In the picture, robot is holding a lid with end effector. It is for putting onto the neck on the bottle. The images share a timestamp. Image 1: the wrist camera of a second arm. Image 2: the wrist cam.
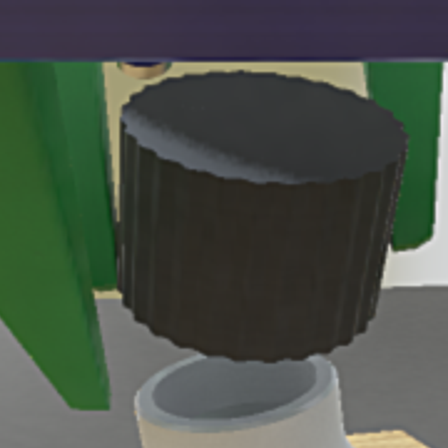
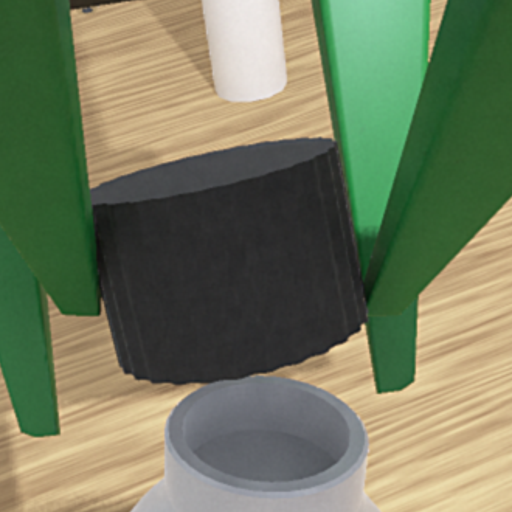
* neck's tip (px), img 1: (234, 382)
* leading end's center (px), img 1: (247, 287)
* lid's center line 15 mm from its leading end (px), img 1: (256, 207)
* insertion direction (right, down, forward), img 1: [0.14, 0.91, 0.38]
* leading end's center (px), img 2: (241, 334)
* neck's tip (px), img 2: (265, 428)
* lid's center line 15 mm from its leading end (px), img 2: (223, 251)
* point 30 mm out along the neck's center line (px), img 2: (274, 279)
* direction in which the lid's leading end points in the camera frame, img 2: [0.22, 0.95, 0.23]
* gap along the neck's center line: 18 mm
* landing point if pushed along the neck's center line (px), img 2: (238, 420)
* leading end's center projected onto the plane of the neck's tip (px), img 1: (261, 384)

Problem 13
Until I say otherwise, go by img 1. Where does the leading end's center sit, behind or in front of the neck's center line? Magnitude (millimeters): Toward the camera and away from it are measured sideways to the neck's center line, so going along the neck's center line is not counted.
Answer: 3 mm in front

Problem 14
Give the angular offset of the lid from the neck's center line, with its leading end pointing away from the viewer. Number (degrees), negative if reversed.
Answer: 14

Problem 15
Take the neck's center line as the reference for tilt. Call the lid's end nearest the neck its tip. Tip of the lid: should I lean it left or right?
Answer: Right.

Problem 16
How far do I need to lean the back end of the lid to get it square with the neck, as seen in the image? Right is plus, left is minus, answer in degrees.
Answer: -12°
